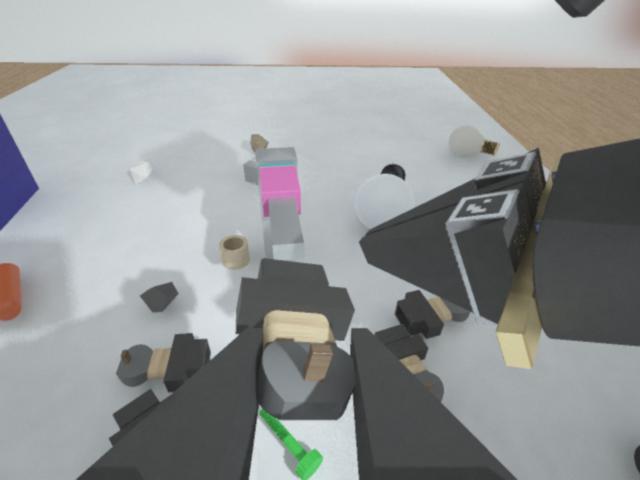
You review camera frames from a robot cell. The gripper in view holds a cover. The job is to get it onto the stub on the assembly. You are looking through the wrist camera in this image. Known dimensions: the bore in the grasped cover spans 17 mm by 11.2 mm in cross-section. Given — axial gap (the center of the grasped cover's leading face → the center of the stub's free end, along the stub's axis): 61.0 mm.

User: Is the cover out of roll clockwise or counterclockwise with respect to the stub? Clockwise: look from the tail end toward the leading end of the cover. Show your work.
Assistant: Across its leading end, its midline runs from [257, 277] to [318, 283]
Matched to the stub, that would run from [257, 283] to [319, 276]
So it's rolled about 15° clockwise
=> clockwise
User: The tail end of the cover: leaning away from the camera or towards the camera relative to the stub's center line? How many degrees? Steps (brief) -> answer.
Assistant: If it were straight, the cover would be seen about 45° from end-on
It's seen about 35° from end-on
Its tail end leans 45 - 35 = 10° towards the camera, so its leading end points away from the camera
=> towards, 10°
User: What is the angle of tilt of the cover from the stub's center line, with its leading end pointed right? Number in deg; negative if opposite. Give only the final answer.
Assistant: -2
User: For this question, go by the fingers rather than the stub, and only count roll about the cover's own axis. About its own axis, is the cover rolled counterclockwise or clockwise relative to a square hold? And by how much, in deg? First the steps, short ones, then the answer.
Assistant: Across its leading end, its midline runs from [257, 277] to [318, 283]
Square in the fingers, that would run from [257, 283] to [319, 277]
So it's rolled about 14° clockwise
=> clockwise, 14°
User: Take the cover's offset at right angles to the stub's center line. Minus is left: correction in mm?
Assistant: 1.7 mm
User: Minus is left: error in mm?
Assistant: -1.7 mm
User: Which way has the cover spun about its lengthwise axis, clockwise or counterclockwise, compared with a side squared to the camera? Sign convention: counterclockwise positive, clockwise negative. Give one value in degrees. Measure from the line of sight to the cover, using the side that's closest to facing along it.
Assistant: -20
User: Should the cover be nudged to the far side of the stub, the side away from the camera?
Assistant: Yes
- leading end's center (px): [288, 280]
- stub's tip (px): [288, 251]
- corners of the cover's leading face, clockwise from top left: [261, 257], [324, 264], [313, 301], [253, 295]
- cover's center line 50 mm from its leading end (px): [311, 408]
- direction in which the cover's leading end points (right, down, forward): [-0.17, -0.47, 0.87]
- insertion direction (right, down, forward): [-0.16, -0.61, 0.77]
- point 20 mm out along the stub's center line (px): [292, 278]
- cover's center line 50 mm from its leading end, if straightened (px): [308, 430]
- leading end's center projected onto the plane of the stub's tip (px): [276, 188]
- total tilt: 10°
